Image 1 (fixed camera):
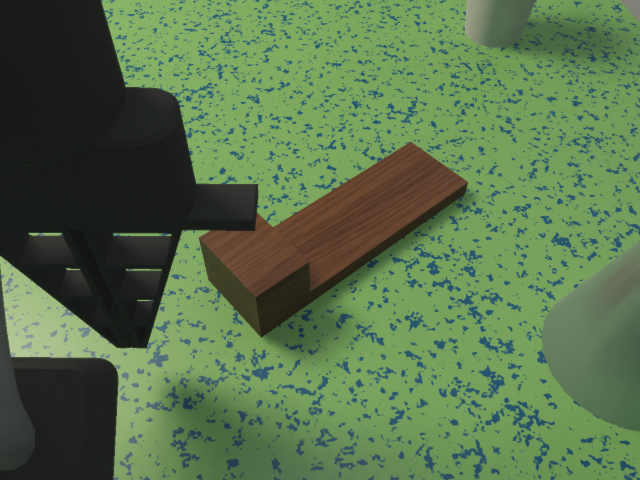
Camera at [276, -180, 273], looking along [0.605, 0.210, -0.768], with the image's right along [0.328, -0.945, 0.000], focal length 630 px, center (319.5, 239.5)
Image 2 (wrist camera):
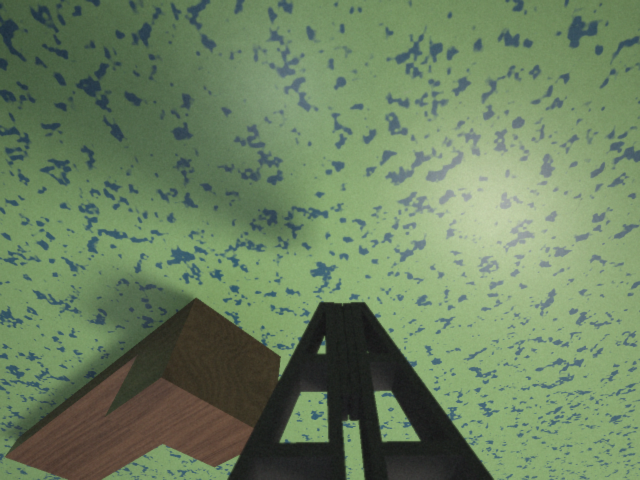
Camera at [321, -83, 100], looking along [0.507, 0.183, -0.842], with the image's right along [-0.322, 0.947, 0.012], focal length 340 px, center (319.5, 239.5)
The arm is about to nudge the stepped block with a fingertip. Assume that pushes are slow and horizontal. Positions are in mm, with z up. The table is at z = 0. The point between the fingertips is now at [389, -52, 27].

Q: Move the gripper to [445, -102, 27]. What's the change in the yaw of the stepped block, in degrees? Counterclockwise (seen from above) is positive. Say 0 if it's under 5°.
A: 10
